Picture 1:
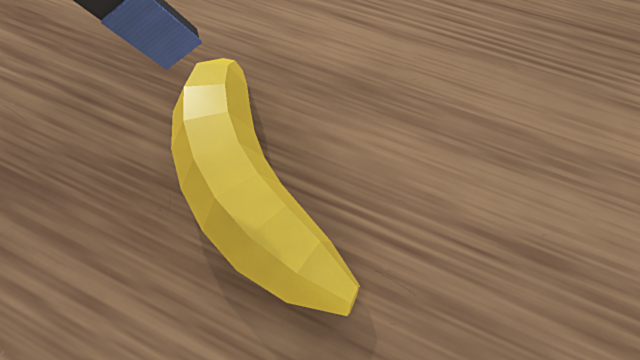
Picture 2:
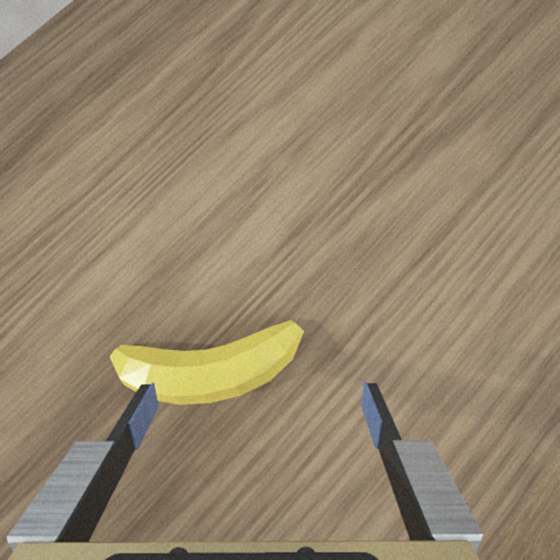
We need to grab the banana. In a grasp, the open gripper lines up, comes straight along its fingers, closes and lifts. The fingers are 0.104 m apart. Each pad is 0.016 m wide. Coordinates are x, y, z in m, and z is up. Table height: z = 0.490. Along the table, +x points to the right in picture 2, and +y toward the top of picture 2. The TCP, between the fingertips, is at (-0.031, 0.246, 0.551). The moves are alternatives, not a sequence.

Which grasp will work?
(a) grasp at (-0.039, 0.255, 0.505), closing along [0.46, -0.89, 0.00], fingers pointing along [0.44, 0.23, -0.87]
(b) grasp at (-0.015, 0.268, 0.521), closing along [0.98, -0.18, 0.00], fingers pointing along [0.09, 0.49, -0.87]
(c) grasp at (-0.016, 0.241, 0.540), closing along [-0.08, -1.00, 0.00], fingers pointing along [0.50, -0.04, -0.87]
(a)

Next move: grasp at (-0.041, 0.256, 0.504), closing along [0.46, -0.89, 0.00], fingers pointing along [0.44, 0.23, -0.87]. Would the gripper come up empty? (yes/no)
no

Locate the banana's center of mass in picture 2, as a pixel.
(207, 367)

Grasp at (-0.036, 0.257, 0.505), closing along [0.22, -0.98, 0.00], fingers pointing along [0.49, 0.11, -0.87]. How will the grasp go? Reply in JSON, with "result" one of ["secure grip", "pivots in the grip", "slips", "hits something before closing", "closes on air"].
{"result": "secure grip"}

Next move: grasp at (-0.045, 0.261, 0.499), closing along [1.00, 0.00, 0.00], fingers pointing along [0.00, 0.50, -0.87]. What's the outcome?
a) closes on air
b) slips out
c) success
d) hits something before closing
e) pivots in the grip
d

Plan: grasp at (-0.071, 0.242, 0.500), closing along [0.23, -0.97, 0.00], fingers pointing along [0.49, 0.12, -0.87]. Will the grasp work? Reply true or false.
true

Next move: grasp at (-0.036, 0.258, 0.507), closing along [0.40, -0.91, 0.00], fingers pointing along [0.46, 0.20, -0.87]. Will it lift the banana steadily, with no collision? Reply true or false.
true

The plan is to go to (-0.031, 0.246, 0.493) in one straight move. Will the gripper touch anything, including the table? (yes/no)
yes
